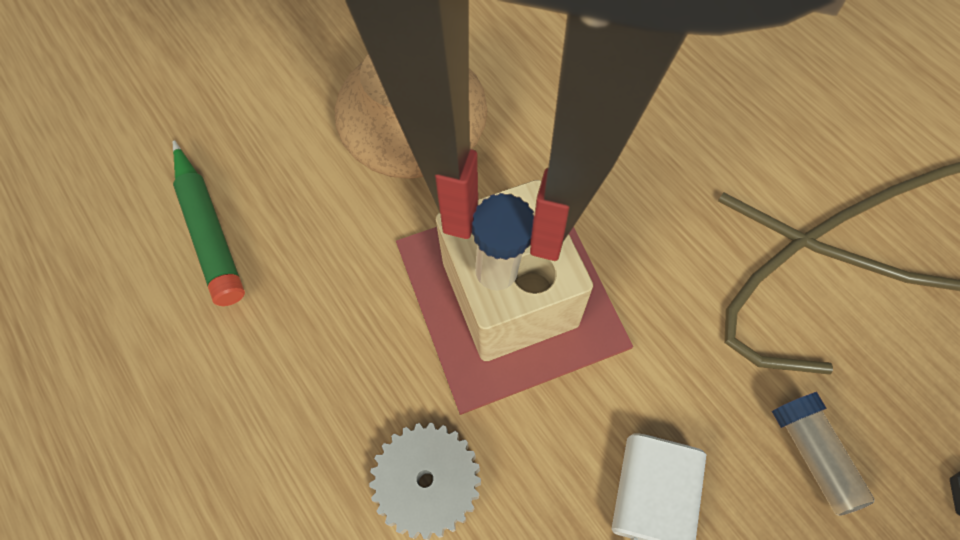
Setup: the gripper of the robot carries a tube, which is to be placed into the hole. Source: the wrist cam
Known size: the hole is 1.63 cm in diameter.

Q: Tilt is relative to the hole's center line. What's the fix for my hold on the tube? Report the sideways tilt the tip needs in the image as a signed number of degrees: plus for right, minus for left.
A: 3°
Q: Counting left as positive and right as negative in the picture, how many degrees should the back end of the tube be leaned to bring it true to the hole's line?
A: 3°
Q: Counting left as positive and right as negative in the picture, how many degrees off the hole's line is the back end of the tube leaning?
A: -3°
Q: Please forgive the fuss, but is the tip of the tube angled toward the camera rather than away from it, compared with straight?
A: No
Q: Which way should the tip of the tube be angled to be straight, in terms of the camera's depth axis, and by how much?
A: Toward the camera, 4°
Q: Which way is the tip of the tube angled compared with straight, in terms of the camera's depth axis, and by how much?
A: Away from the camera, 4°
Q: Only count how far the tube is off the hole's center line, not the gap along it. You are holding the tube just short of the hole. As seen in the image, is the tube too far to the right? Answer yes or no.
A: No
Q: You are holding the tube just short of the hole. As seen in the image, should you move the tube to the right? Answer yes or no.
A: Yes
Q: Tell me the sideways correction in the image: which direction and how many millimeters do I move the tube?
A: Right, 13.9 mm
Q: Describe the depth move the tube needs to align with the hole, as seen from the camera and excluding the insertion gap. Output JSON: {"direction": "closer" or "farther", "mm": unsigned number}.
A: {"direction": "farther", "mm": 6.6}
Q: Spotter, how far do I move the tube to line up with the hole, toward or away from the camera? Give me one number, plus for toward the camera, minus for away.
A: -6.6 mm
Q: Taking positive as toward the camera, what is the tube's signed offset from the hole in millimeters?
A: +6.6 mm
